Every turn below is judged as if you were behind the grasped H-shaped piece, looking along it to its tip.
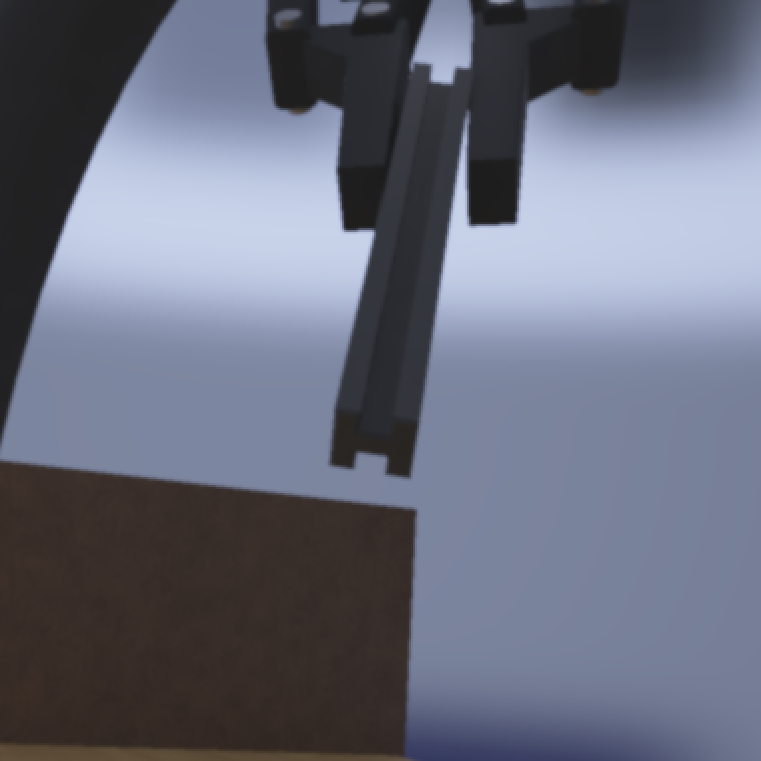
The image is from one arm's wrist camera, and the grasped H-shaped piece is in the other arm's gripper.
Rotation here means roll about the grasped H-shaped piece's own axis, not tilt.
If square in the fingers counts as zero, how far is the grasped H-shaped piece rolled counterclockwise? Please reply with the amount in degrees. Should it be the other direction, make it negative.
10
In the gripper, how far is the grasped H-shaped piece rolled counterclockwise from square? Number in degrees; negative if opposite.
10
